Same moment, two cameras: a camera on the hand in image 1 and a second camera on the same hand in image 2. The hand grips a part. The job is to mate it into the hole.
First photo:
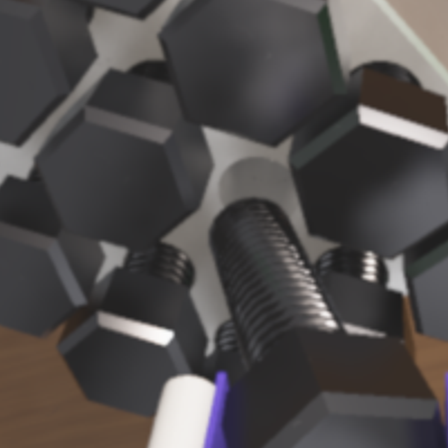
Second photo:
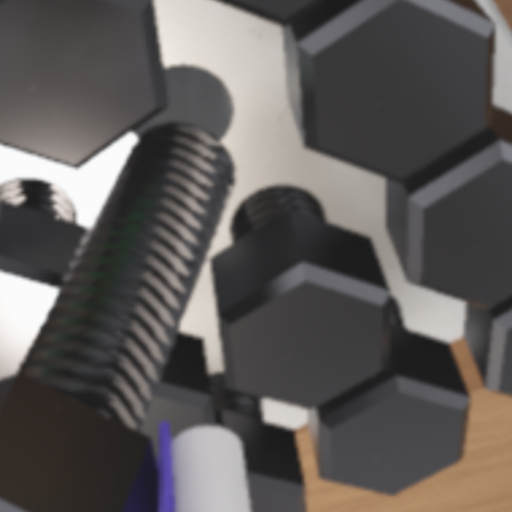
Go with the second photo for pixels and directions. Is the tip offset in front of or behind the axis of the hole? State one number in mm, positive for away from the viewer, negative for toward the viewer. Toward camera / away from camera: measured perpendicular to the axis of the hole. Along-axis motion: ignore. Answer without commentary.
0.7
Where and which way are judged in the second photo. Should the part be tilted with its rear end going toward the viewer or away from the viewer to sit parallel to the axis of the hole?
toward
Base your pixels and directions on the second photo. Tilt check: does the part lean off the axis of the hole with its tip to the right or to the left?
right
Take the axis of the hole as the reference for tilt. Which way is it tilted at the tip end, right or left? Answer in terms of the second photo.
right
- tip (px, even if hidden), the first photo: x=250, y=233
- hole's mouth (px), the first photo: x=259, y=192
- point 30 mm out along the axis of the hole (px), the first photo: x=240, y=267
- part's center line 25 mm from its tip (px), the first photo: x=271, y=287
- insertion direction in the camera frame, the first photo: [-0.03, -0.62, 0.78]
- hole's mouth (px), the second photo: x=180, y=112
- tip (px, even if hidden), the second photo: x=184, y=164
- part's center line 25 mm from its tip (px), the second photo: x=142, y=257
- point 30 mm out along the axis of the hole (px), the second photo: x=191, y=195
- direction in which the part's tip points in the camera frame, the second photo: [0.30, -0.69, 0.66]
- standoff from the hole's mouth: 18.4 mm
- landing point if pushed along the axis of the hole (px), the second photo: x=177, y=115
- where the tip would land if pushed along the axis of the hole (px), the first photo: x=260, y=190
